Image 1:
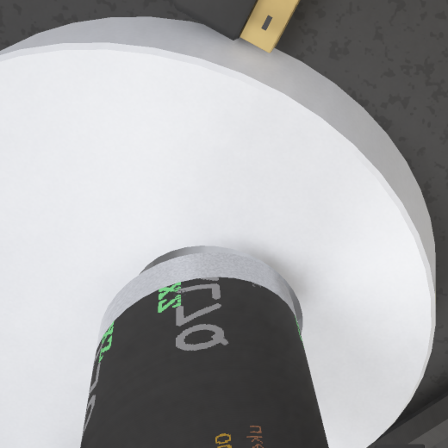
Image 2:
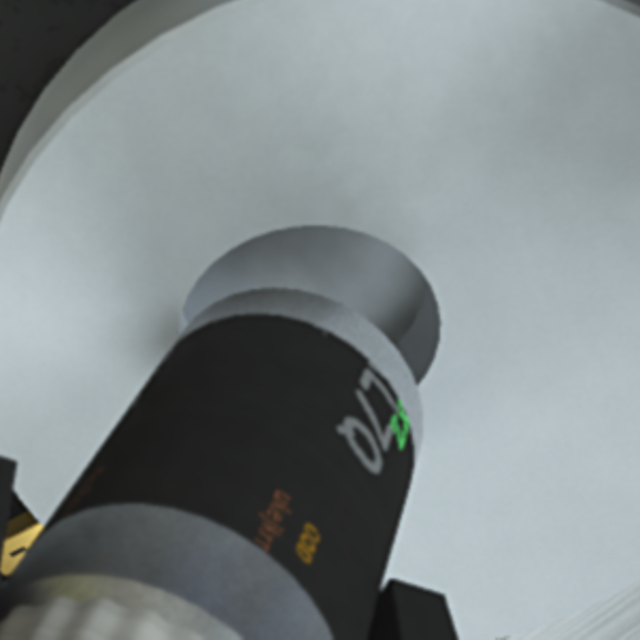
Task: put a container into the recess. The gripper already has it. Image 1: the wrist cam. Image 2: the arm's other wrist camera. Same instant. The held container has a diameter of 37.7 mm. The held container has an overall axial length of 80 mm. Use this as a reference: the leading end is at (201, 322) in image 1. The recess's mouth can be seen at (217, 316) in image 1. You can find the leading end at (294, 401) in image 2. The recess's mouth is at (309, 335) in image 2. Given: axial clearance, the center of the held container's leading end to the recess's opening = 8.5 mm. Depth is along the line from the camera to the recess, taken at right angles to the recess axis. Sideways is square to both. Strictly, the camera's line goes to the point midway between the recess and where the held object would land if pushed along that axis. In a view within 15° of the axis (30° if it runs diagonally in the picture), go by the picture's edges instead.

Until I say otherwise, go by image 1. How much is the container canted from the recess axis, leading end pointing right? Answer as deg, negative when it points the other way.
-18
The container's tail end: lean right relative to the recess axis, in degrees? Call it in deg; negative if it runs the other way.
18
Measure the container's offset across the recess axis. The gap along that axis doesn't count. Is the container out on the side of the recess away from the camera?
No
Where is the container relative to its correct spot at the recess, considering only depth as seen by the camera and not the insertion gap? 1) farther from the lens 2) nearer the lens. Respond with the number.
2
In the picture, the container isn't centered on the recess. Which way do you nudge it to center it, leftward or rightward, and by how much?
Rightward, 2.5 mm
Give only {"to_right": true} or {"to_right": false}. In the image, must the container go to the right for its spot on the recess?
{"to_right": true}
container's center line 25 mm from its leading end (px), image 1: (206, 417)
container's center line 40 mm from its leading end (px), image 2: (210, 574)
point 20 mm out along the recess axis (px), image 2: (322, 427)
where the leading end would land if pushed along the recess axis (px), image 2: (290, 364)
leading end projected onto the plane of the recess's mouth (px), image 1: (214, 295)
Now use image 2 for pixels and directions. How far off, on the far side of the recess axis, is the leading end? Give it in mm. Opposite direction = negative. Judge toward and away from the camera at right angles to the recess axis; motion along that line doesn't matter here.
4.8
